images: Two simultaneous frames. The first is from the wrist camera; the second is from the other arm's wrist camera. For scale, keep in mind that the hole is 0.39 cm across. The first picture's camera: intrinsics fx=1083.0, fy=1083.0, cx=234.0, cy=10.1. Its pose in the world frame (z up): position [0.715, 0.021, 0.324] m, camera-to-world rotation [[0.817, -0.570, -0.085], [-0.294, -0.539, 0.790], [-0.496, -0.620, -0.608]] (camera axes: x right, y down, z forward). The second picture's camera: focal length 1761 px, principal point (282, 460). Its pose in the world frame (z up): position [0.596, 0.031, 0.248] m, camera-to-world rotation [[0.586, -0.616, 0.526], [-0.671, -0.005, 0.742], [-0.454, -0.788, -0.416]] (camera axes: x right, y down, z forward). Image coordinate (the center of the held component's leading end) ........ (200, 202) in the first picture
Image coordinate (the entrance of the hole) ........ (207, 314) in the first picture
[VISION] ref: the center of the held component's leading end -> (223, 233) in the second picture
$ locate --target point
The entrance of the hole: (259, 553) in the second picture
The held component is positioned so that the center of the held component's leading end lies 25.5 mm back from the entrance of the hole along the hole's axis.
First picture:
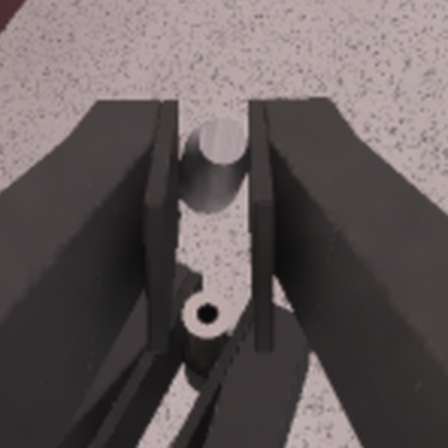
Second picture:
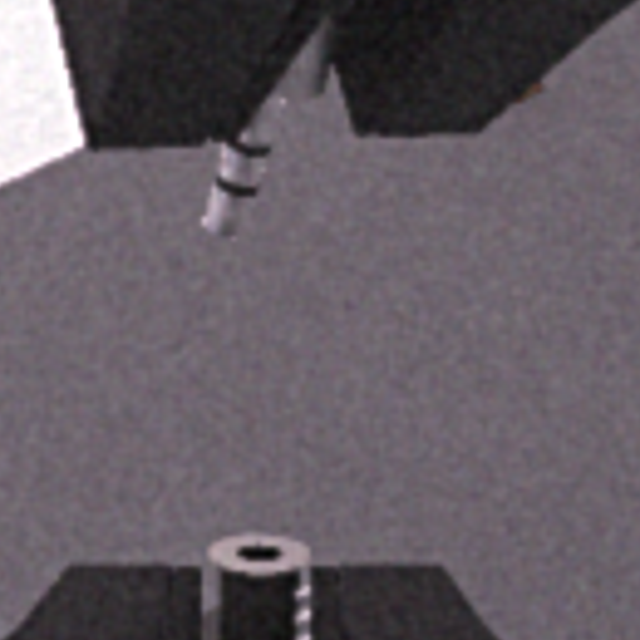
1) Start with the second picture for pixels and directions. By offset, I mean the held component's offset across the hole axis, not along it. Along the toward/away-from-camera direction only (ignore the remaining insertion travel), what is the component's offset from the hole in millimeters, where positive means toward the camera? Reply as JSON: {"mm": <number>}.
{"mm": -6}

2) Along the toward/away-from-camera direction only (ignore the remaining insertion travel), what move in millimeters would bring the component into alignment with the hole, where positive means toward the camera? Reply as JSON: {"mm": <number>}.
{"mm": 6}

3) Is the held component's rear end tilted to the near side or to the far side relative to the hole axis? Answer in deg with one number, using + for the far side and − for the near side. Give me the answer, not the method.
-15

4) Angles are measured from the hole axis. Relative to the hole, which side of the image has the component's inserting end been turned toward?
Left

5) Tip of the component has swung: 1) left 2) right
1
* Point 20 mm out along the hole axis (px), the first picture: (205, 257)
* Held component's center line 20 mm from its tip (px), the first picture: (210, 173)
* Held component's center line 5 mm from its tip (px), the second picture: (239, 178)
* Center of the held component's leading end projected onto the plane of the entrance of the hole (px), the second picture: (219, 528)
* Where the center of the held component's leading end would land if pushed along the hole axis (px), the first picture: (204, 277)

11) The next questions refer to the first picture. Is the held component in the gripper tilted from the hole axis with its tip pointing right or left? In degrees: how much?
5° left
